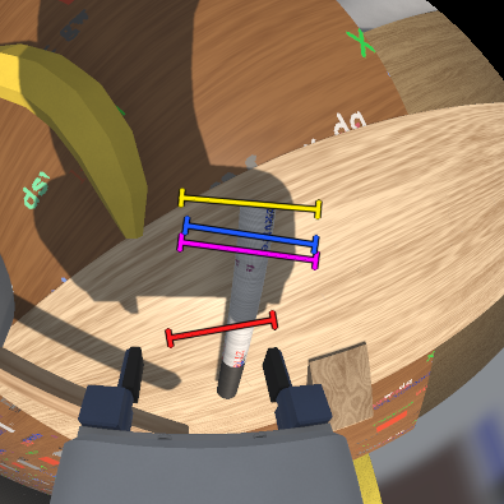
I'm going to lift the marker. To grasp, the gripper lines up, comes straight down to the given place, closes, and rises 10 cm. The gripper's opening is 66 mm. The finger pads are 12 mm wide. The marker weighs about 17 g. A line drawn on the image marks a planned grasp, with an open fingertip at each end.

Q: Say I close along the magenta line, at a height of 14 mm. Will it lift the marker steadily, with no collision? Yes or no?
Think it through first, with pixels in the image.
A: Open fingertips: (180, 242) and (315, 260)
Way in: clear.
The fingers overlap it by 2 mm from their tips.
They meet a corner or a slope.
That's too steep for friction to hold.
Answer: No
